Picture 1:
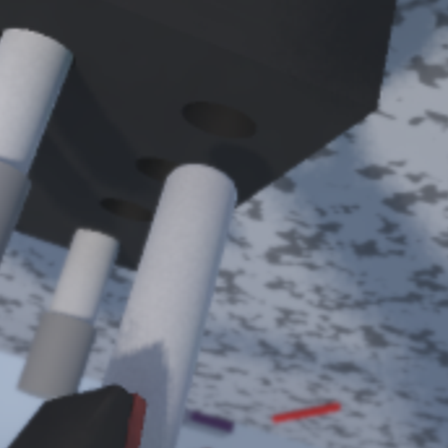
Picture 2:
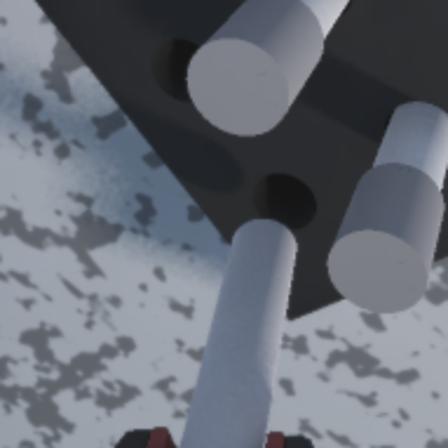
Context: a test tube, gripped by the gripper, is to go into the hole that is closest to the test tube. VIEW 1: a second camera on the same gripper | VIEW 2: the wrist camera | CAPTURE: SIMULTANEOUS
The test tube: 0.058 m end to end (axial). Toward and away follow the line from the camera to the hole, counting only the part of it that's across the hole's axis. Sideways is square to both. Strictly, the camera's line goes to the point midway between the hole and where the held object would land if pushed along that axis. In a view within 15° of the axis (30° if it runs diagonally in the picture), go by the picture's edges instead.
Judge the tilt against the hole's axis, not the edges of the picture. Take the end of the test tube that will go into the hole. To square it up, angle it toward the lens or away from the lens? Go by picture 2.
Away from the lens

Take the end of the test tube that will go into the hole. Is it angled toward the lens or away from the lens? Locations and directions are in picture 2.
Toward the lens

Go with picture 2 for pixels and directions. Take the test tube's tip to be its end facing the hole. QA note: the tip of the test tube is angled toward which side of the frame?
Left

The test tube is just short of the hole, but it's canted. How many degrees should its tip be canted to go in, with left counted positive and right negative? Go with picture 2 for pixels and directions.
-12°
